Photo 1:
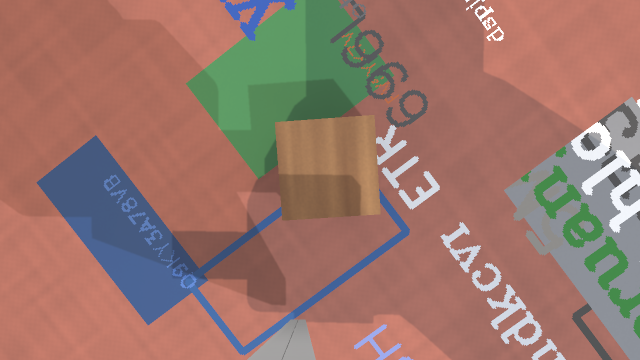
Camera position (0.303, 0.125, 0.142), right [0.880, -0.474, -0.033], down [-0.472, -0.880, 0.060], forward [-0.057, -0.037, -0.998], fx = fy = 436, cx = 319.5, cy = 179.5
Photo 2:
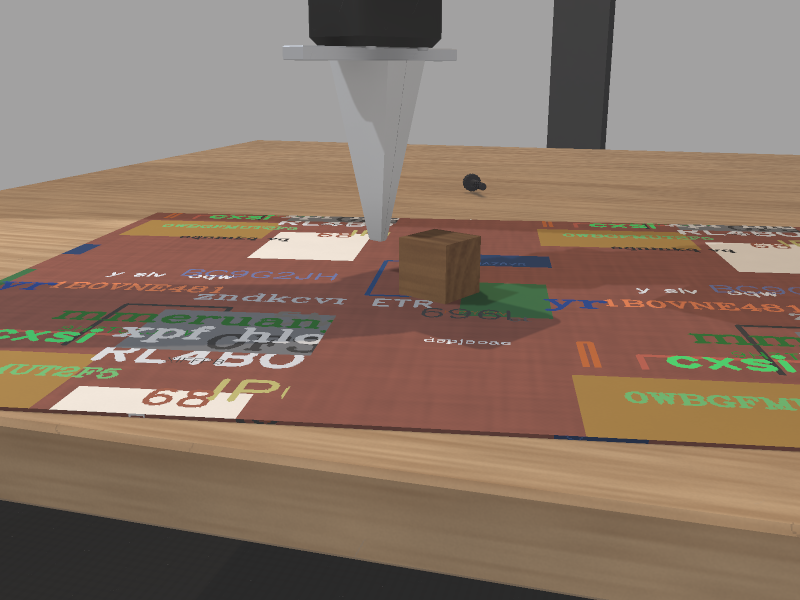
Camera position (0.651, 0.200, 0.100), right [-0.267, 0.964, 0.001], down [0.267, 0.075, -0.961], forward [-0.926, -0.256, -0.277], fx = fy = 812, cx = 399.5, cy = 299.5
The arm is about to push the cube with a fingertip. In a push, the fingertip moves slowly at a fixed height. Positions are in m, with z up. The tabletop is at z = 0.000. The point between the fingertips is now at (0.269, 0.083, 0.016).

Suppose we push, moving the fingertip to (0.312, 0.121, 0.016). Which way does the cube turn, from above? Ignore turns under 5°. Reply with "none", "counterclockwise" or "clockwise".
counterclockwise
